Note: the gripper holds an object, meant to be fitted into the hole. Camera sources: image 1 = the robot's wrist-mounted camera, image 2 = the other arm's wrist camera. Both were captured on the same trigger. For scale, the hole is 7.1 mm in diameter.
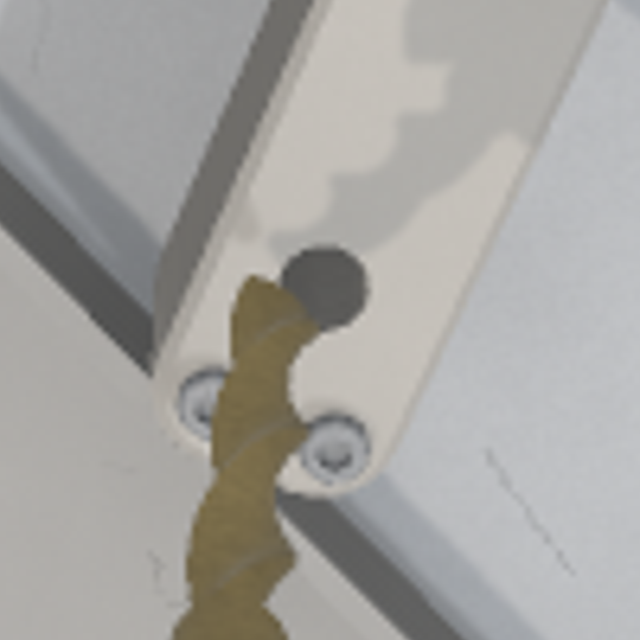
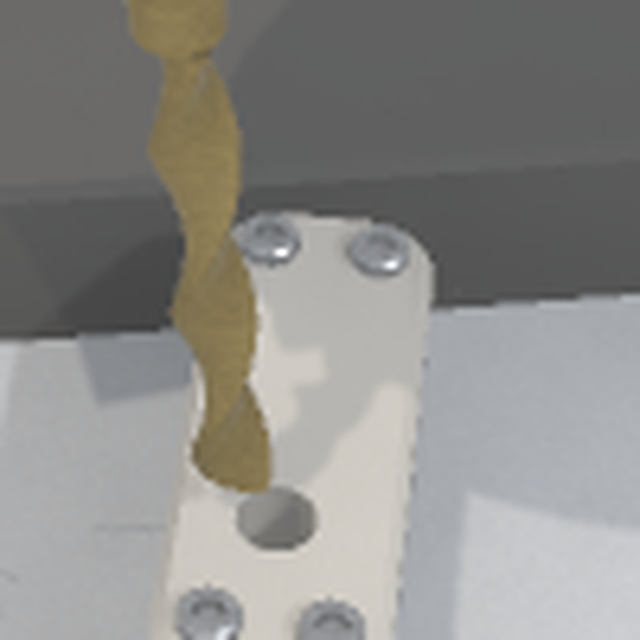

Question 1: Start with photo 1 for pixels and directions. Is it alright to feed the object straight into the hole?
No. Tilt the object's tail end 5.1 degrees right, pivoting on its leading end. Shift the object 3.5 mm right and 1.3 mm away from the camera. Then push it straight in.
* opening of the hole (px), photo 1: (323, 288)
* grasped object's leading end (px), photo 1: (278, 307)
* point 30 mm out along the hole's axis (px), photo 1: (346, 468)
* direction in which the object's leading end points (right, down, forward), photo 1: [0.09, -0.29, 0.95]
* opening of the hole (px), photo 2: (276, 519)
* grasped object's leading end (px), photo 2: (233, 475)
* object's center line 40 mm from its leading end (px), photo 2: (189, 113)
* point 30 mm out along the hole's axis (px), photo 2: (285, 263)
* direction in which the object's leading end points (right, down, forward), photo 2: [0.05, 0.52, 0.85]
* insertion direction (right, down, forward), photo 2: [-0.04, 0.55, 0.84]
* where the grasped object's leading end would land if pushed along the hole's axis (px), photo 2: (232, 519)
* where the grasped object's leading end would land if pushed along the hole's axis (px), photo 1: (275, 278)
